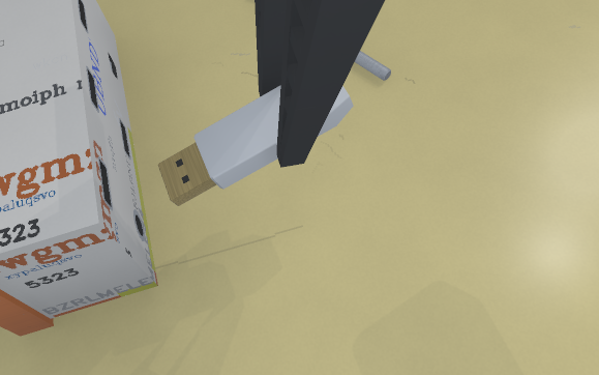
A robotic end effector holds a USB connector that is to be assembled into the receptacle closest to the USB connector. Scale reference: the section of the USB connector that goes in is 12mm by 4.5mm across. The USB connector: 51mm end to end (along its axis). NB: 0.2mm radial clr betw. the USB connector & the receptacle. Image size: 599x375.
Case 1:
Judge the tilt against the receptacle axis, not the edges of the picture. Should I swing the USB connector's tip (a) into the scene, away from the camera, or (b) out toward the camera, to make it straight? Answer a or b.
b

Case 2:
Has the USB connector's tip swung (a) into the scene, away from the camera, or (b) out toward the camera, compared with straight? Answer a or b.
a

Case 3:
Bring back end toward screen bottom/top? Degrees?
Toward screen bottom, 12°

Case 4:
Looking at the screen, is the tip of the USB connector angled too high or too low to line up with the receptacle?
Too low

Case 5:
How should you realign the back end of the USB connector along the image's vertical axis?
Tilt it down

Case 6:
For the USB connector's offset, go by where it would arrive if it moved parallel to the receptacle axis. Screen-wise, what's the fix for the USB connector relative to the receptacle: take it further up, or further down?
Take it further up on the screen.
